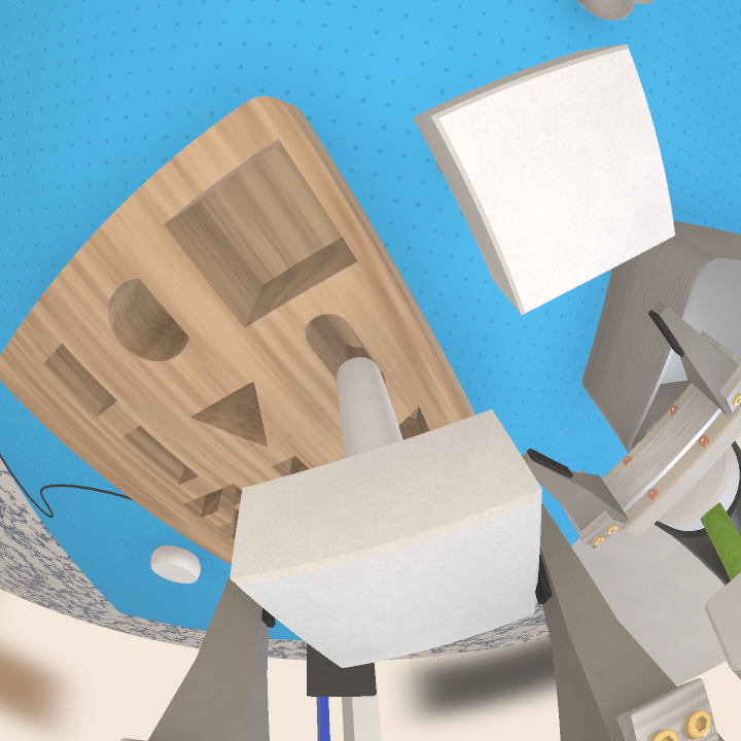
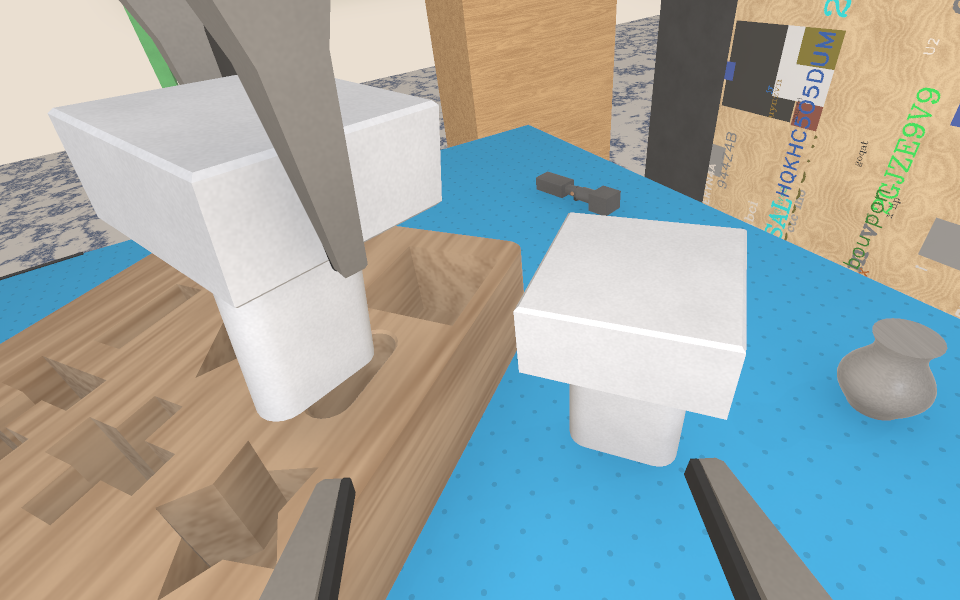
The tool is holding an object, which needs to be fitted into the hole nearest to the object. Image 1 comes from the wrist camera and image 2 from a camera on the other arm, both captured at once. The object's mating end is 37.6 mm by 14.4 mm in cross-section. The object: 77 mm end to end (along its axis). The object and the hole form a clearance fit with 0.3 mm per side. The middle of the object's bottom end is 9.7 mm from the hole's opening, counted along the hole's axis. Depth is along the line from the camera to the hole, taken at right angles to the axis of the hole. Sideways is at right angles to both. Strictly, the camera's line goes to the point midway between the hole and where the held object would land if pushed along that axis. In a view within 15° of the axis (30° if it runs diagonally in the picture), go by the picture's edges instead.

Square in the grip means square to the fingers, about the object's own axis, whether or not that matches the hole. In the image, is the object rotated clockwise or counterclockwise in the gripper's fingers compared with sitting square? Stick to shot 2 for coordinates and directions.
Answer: counterclockwise

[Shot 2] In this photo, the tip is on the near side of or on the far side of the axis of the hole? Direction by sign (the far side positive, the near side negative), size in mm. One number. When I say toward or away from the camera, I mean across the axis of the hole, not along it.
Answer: -9

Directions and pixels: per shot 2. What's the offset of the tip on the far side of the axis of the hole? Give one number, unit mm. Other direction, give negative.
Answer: -9

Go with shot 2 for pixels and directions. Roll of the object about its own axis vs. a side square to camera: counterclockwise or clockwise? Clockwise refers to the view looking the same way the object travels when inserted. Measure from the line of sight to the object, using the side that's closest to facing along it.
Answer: Counterclockwise

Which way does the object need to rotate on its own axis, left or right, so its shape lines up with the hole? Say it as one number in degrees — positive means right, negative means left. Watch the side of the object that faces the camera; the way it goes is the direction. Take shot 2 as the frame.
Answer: +12.6

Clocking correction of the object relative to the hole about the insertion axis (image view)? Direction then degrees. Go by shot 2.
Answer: CCW 12.6 deg
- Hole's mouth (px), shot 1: (345, 360)
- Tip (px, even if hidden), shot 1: (368, 402)
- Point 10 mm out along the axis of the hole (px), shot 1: (346, 377)
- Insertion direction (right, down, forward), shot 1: [-0.07, -0.58, 0.81]
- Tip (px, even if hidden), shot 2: (319, 379)
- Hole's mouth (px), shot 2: (352, 369)
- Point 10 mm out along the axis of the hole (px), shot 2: (344, 347)
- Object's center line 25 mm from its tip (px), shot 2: (303, 311)
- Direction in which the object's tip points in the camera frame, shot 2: [-0.02, 0.81, 0.58]
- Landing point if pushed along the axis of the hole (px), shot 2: (329, 401)
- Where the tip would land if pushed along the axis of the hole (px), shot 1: (366, 385)

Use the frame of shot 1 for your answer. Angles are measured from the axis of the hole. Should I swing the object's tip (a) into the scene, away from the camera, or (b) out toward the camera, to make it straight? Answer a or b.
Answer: b
